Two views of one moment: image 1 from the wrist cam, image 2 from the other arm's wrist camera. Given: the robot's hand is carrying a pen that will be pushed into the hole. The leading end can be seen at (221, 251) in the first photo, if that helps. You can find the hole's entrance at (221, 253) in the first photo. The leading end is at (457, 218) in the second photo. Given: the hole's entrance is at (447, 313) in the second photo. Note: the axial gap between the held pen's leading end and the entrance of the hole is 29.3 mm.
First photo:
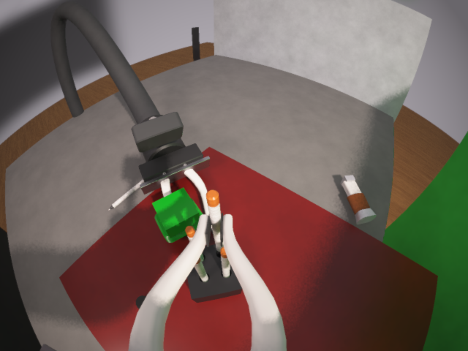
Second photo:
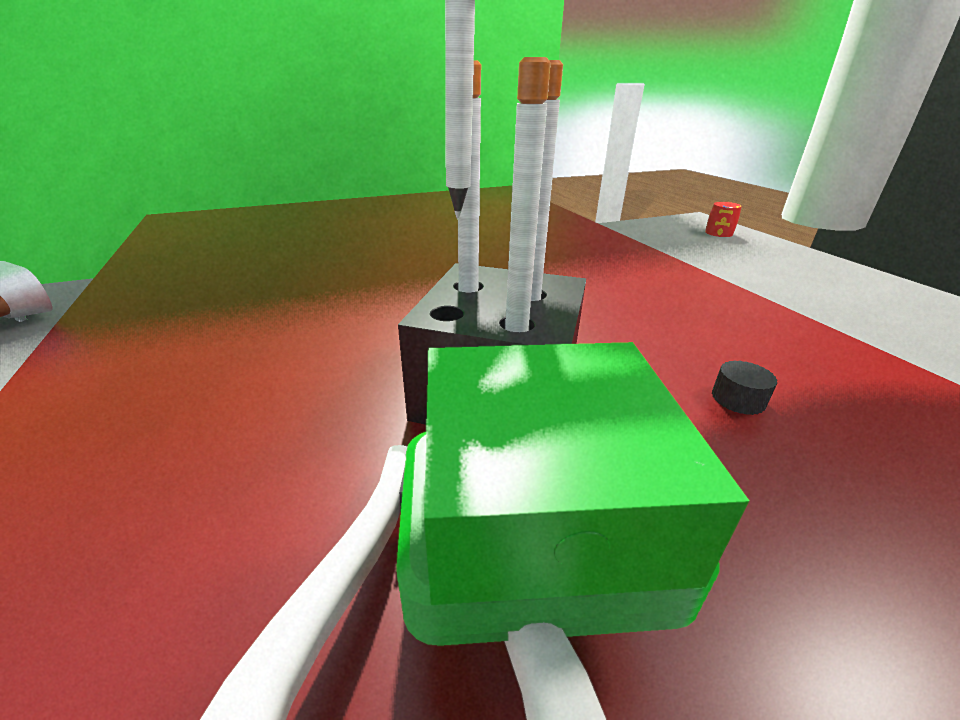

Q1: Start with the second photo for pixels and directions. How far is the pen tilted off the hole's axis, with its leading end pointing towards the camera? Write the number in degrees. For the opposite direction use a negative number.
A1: -1
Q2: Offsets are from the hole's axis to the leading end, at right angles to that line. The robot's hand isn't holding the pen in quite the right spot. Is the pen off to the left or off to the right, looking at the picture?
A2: It's off to the right.
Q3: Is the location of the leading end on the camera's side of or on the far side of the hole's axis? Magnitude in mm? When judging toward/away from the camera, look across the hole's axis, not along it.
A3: far side, 7.9 mm
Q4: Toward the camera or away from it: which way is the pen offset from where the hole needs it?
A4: Away
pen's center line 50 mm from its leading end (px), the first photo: (217, 229)
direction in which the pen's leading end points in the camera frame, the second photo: [-0.03, 0.84, 0.54]
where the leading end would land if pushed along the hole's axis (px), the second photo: (458, 302)
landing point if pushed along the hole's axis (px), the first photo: (221, 260)
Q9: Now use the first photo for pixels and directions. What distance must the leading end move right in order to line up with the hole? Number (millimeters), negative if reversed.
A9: 0.0
